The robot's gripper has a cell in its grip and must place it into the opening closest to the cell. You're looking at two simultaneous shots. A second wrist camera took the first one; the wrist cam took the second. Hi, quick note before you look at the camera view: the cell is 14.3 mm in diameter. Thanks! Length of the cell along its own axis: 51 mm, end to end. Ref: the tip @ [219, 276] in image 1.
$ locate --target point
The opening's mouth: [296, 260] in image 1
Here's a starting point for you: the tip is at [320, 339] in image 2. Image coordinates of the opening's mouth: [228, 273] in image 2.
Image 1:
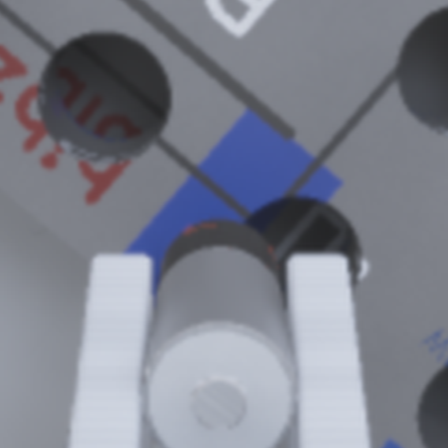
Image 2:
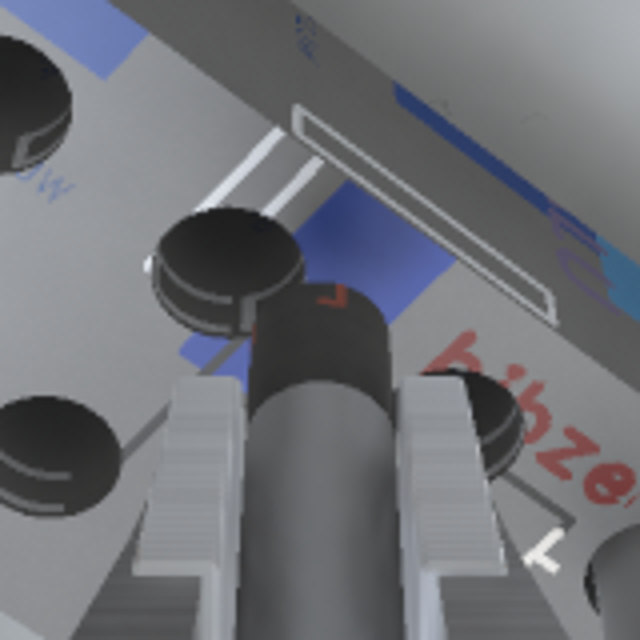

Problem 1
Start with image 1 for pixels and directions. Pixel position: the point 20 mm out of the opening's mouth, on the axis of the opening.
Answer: [304, 294]
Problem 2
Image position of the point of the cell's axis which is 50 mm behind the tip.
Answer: [219, 399]
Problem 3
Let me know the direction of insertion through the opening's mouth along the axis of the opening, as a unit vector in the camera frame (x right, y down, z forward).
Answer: [-0.02, -0.17, 0.98]
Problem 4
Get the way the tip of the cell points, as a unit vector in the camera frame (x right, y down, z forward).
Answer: [-0.03, -0.19, 0.98]
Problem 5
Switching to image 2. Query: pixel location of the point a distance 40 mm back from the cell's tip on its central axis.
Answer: [320, 624]
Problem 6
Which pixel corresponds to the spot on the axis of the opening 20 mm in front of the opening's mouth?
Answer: [220, 393]
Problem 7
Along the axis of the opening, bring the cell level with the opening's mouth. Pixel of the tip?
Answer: [320, 276]
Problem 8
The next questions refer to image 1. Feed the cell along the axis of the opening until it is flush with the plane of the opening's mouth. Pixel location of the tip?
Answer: [219, 258]
